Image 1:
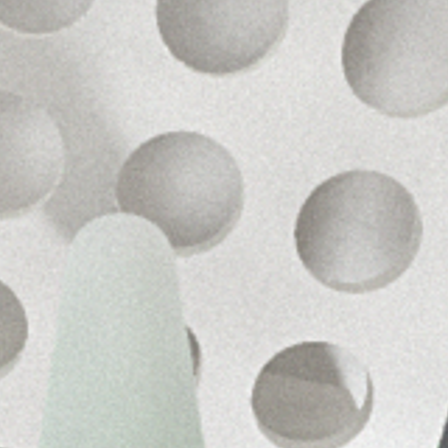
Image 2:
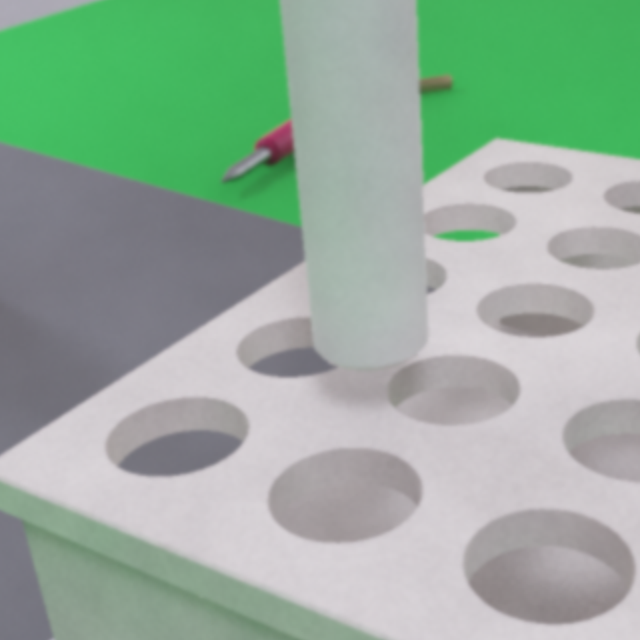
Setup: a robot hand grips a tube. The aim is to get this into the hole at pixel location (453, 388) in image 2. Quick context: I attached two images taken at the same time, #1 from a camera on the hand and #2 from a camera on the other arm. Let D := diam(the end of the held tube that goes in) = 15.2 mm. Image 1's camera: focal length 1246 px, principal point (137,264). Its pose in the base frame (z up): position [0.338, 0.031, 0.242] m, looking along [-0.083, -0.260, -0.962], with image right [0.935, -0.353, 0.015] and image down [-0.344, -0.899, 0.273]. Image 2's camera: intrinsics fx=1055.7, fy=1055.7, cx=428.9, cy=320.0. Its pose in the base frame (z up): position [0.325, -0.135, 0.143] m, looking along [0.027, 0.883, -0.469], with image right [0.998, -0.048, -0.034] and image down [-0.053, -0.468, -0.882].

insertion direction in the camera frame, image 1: [-0.01, -0.27, 0.96]
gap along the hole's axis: 10.0 mm
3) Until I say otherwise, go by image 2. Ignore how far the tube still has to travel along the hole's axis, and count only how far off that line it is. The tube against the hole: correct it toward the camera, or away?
away
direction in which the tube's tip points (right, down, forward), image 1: [-0.01, -0.27, 0.96]
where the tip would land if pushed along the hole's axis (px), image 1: (120,246)
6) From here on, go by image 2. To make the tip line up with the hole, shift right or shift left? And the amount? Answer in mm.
10.8 mm right
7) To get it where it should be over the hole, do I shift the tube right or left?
right
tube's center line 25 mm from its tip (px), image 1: (121,321)
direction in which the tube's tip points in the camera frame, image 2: [0.03, 0.88, 0.47]
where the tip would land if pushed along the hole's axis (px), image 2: (376,408)
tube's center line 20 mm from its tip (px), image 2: (362,202)
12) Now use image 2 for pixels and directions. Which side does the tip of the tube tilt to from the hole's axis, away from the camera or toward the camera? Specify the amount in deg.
0.0 degrees
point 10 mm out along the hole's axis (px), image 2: (451,325)
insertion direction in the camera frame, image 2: [0.03, 0.88, 0.47]
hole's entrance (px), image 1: (180,194)
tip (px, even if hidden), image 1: (120,264)
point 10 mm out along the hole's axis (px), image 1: (183,210)
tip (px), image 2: (371,344)
